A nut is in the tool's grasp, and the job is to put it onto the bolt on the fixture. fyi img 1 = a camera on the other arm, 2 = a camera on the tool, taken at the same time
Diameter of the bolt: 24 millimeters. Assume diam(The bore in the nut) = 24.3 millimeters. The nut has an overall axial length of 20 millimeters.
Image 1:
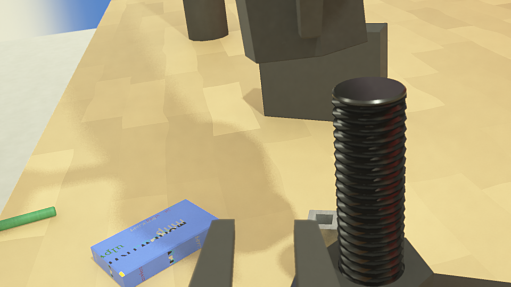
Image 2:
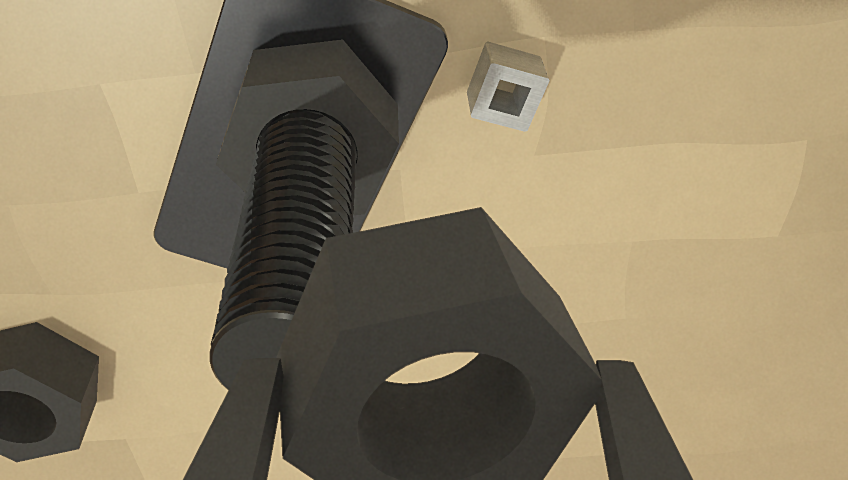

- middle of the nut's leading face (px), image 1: (303, 49)
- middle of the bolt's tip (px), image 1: (368, 88)
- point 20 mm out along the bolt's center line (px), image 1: (367, 25)
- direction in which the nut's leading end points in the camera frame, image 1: [0.17, 0.94, 0.29]
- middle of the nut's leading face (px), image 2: (420, 324)
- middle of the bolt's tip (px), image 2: (276, 364)
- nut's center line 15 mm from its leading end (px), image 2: (439, 393)
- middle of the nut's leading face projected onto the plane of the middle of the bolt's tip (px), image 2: (418, 290)
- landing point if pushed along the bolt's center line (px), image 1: (305, 71)

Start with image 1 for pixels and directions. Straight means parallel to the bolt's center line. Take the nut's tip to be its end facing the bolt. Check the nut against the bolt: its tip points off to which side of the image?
Right

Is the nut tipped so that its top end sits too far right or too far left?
left

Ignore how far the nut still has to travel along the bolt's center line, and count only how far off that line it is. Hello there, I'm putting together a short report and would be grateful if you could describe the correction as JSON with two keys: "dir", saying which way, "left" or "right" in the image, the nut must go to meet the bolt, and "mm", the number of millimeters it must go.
{"dir": "right", "mm": 20.7}

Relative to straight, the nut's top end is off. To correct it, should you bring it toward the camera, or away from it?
toward

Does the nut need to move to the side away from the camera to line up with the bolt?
No

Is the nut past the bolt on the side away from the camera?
Yes

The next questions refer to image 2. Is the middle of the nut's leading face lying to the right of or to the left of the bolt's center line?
right

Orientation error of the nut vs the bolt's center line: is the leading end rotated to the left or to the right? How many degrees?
8.1° left
